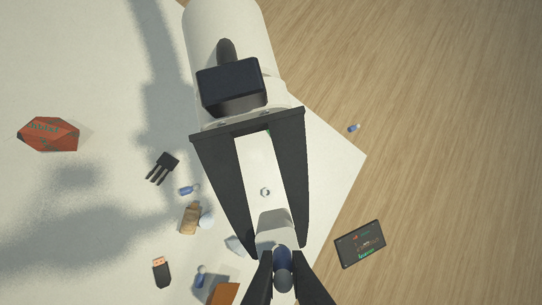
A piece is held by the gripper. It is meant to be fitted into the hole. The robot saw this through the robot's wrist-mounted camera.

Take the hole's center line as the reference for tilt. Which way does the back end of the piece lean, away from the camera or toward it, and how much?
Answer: Away from the camera, 3 degrees.

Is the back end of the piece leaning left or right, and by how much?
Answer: Left, 2°

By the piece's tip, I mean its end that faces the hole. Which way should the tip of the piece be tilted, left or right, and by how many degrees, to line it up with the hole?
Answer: Left, 2 degrees

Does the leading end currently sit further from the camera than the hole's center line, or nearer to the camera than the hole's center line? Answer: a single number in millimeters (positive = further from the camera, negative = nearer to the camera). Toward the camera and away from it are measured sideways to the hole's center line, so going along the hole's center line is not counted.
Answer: -3

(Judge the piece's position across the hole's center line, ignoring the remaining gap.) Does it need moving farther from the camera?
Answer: Yes.
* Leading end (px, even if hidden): (282, 254)
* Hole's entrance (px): (280, 252)
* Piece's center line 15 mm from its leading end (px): (282, 269)
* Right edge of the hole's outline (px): (289, 252)
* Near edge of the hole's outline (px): (279, 243)
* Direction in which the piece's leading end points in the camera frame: [0.04, -0.08, 1.00]
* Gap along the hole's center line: 8 mm
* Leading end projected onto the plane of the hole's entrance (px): (281, 248)
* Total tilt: 4°
